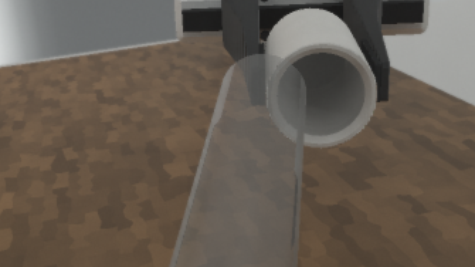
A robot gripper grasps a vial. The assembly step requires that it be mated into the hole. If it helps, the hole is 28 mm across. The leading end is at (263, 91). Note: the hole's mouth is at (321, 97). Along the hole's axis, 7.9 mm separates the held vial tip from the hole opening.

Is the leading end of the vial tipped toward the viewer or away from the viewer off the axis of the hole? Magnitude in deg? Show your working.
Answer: Leading end at (263, 91)
50 mm back along its center line: (248, 182)
If it were straight, that would be at (264, 154)
The difference has a component of 27.7 px away from the viewer
At about 3.77 px/mm, that's 27.7 / 3.77 = 7.3 mm
Its tail end leans asin(7.3 / 50) = 8° that way, so its leading end points toward the viewer
So: toward, 8 degrees

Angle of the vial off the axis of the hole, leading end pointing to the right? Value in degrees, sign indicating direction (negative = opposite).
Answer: 6

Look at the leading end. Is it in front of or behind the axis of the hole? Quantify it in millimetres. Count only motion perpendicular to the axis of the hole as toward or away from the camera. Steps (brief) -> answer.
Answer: Leading end at (263, 91), hole at (321, 97)
Gap along the axis ≈ 7.9 mm
Pushed straight in, it lands at (263, 84)
Its miss has a component of 21.7 px toward the viewer
Scale that way ≈ 3.0 px/mm
Offset = 21.7 / 3.0 = 7.2 mm
So: in front, 7.2 mm
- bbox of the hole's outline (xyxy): [277, 54, 365, 137]
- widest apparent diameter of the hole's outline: 89 px
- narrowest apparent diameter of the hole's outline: 83 px
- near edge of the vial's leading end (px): (257, 56)
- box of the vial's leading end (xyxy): [226, 56, 301, 124]
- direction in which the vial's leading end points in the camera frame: [0.16, -0.51, 0.85]
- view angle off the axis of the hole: 19 degrees
